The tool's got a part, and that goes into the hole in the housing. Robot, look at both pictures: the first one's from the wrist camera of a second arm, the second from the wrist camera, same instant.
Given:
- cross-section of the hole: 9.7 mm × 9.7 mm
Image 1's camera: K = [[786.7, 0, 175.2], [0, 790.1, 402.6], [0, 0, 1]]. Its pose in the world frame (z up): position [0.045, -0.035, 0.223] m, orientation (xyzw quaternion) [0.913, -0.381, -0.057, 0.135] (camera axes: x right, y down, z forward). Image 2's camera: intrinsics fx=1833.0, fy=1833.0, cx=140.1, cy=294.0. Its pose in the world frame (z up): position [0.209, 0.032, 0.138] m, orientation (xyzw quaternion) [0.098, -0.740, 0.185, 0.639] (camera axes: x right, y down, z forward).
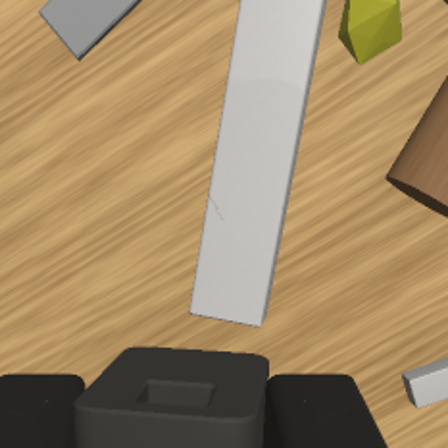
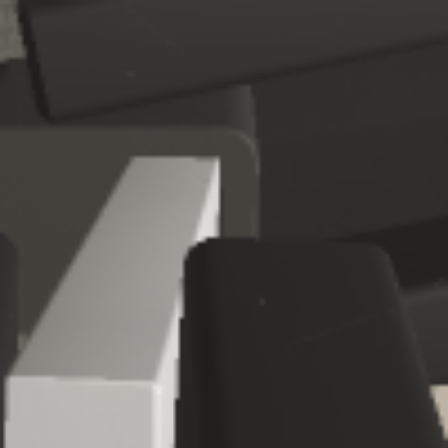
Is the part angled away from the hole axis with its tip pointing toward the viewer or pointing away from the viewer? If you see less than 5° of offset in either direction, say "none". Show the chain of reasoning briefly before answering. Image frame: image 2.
Tip at [174, 200]
50 mm back along its center line: [133, 311]
If it were straight, that would be at [166, 388]
The difference has a component of 73.4 px toward the viewer
At about 11.71 px/mm, that's 73.4 / 11.71 = 6.3 mm
Its back end leans asin(6.3 / 50) = 7° that way, so its tip points away from the viewer
So: Away

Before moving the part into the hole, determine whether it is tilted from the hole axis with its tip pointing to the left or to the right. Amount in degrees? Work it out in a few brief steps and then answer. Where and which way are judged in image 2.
Tip at [174, 200]
50 mm back along its center line: [133, 311]
If it were straight, that would be at [166, 388]
The difference has a component of 36.0 px to the left
At about 12.63 px/mm, that's 36.0 / 12.63 = 2.9 mm
Its back end leans asin(2.9 / 50) = 3° that way, so its tip points to the right
So: 3° right

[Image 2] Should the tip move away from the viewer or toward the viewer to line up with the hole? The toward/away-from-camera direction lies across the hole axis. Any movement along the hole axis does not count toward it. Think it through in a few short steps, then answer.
Image 2: tip at [174, 200], hole at [174, 230]
Image 1: tip at [228, 315], hole at [175, 392]
Let g be the gap along the axis, d the offset away from image 2's camera, and s the offset to the right in image 2
s ≈ -0.1 mm
In image 2 it looks -3.1 mm out along the axis: 0.31 g + 0.95 d = -3.1
In image 1 it looks 10.2 mm out along the axis: 0.95 g + 0.06 d - 0.3 s = 10.2
Solving: g = 11.1 mm, d = -6.9 mm
So: Away

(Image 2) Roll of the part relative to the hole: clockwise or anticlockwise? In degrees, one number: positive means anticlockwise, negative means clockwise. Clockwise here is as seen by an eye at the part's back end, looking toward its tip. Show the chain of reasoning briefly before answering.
Across its tip, its midline runs from [130, 199] to [218, 202]
Matched to the hole, that would run from [130, 200] to [218, 201]
So it's rolled about 1° clockwise
So: -1
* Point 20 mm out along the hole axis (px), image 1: [178, 245]
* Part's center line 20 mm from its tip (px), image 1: [256, 158]
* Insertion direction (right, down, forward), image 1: [-0.02, 0.95, 0.32]
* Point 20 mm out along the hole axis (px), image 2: [171, 291]
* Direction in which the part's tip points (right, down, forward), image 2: [0.08, -0.22, 0.97]
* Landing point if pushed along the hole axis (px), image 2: [175, 170]
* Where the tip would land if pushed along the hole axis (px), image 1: [225, 396]

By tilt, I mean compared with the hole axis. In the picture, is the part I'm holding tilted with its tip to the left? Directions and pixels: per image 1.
Yes
